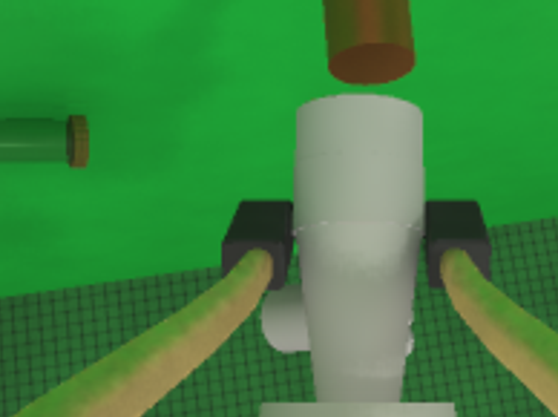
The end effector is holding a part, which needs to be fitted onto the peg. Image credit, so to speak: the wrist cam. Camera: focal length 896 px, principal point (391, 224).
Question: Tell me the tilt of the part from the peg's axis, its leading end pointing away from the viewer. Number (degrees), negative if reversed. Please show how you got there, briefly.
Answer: If it were straight, the part would be seen about 65° from end-on
It's seen about 72° from end-on
Its tail end leans 72 - 65 = 7° away from the viewer, so its leading end points toward the viewer
Answer: -7
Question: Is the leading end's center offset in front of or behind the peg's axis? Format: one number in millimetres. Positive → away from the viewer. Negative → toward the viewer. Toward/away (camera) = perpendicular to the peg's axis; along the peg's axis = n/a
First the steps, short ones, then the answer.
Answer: Leading end at (359, 113), peg at (372, 65)
Gap along the axis ≈ 8.7 mm
Pushed straight on, it lands at (355, 70)
Its miss has a component of 3.8 px away from the viewer
Scale that way ≈ 2.61 px/mm
Offset = 3.8 / 2.61 = 1.5 mm
Answer: 1.5
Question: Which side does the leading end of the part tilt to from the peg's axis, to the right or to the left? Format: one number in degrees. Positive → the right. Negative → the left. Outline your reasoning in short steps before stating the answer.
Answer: Leading end at (359, 113)
50 mm back along its center line: (358, 395)
If it were straight, that would be at (385, 392)
The difference has a component of 28.1 px to the left
At about 6.01 px/mm, that's 28.1 / 6.01 = 4.7 mm
Its tail end leans asin(4.7 / 50) = 5° that way, so its leading end points to the right
Answer: 5
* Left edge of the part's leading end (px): (296, 113)
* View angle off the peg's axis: 62°
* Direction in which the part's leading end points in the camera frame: [0.00, -0.98, 0.19]
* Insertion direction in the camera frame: [-0.09, -0.95, 0.31]
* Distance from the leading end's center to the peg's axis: 3.5 mm
